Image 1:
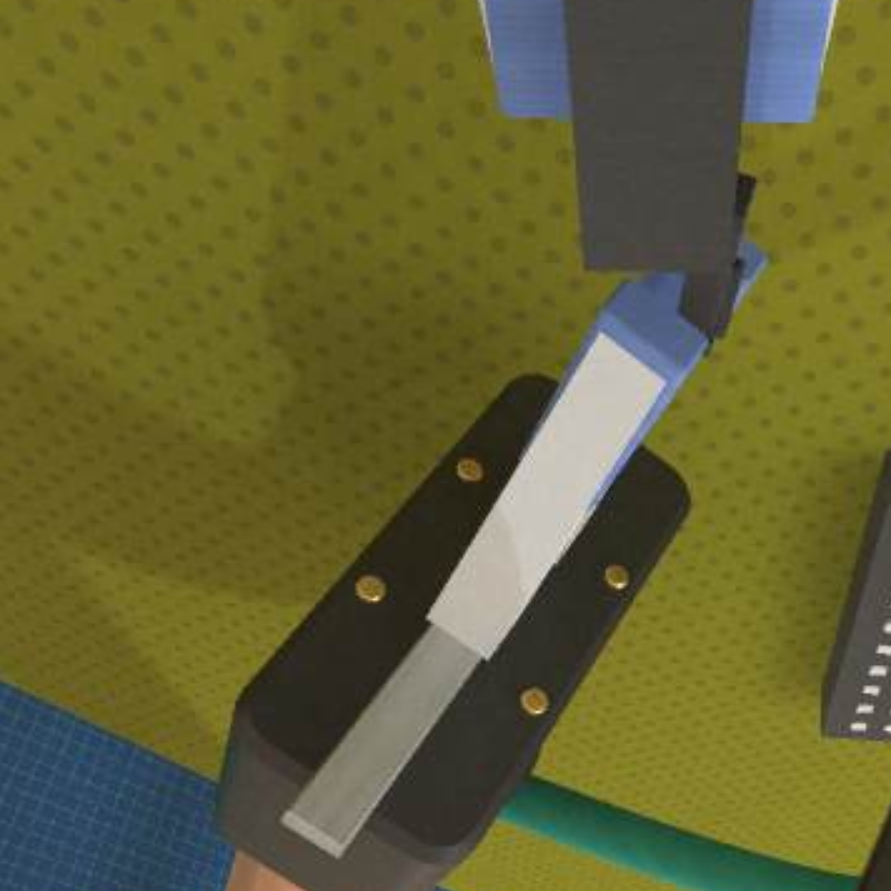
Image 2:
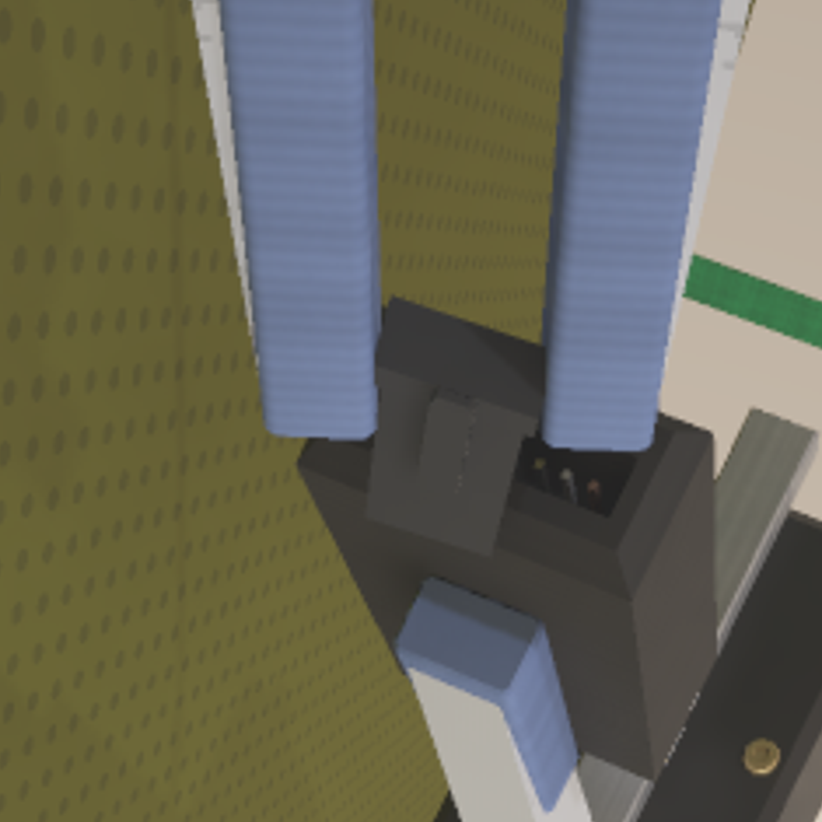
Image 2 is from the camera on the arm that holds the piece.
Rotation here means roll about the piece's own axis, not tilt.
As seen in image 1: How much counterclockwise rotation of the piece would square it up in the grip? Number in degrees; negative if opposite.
-12.2

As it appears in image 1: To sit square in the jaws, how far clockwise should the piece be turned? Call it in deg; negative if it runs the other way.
12.2

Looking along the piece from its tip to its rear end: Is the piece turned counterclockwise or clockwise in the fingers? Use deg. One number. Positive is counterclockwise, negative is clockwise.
12.2
